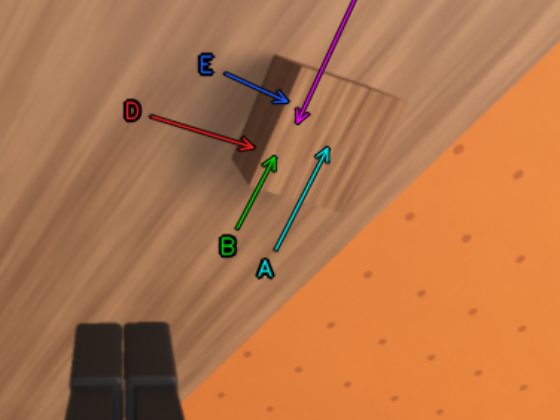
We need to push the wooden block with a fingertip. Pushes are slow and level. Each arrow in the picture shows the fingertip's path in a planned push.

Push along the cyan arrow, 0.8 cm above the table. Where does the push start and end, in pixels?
From (275, 249) to (327, 148)

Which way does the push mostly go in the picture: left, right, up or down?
up

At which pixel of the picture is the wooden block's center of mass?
(309, 133)

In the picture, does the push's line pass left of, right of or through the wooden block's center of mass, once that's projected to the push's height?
Right of it

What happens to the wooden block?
It slides, and turns counterclockwise by about 20° (seen from above).
